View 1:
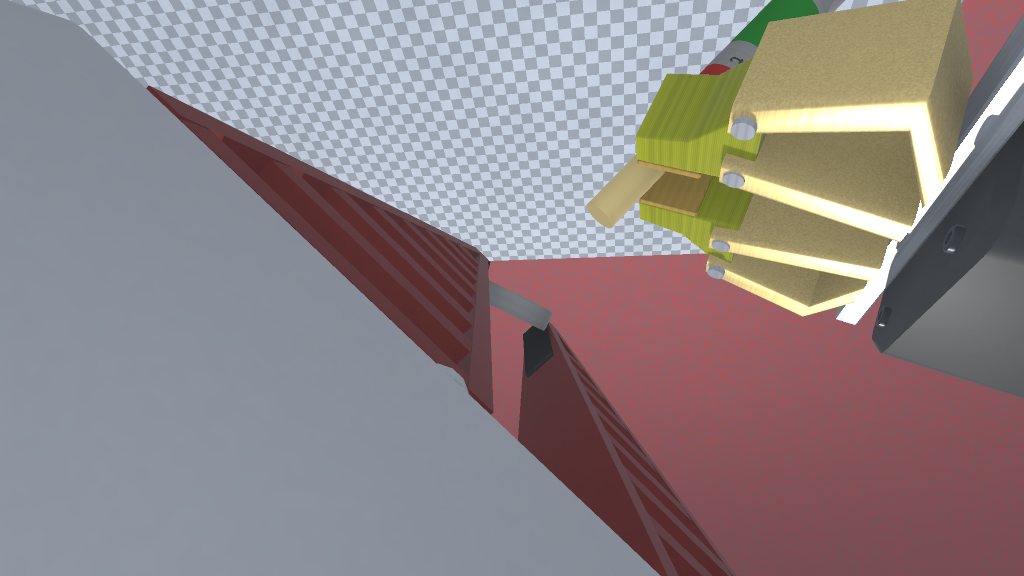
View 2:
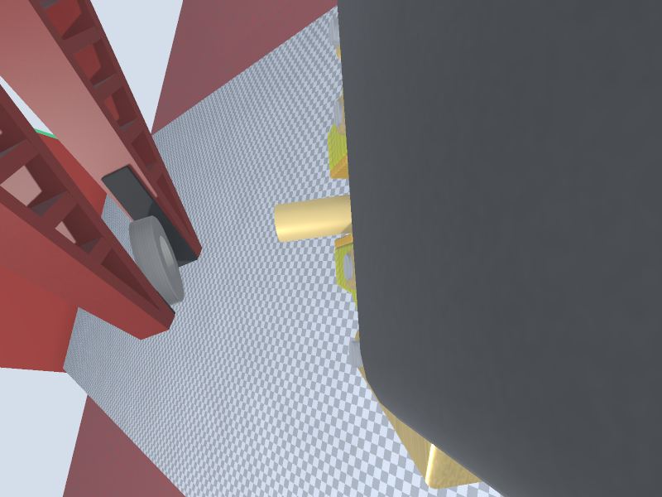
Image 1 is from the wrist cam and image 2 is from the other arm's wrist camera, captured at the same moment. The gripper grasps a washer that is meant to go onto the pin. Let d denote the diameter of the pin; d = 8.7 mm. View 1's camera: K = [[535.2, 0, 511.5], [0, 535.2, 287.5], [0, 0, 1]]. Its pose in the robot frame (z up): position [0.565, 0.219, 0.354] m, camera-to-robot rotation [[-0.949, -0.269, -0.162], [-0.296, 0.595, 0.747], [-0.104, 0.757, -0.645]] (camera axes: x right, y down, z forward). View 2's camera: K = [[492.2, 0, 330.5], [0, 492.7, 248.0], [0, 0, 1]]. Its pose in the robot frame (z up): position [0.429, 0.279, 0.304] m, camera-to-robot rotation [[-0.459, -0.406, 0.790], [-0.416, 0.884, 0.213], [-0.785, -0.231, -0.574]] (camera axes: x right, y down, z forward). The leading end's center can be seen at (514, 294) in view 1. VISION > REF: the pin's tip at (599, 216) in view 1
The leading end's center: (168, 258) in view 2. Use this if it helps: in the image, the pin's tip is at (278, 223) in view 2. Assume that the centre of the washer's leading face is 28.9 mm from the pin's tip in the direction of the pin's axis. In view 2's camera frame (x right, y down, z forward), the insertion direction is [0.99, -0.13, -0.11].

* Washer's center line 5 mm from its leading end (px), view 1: (506, 311)
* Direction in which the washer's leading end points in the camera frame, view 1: [0.44, -0.90, 0.04]
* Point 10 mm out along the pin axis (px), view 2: (236, 229)
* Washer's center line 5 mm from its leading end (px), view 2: (148, 265)
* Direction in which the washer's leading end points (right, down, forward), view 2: [0.94, -0.31, 0.15]
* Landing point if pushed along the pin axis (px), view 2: (284, 243)
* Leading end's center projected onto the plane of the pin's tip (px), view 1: (590, 216)
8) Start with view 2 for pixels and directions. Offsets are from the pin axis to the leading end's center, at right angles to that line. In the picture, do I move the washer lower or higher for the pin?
Move it higher in the picture.
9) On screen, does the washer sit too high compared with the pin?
No
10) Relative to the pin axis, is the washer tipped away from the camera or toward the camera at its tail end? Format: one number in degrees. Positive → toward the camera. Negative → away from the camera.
+16
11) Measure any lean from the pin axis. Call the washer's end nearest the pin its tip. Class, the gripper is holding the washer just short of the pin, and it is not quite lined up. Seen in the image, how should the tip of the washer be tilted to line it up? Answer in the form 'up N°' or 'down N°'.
down 10°
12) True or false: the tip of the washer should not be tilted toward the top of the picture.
True
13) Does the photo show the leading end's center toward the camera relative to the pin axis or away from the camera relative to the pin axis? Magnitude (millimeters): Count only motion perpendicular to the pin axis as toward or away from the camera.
Away, 3.5 mm
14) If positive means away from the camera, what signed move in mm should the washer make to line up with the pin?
-3.5 mm
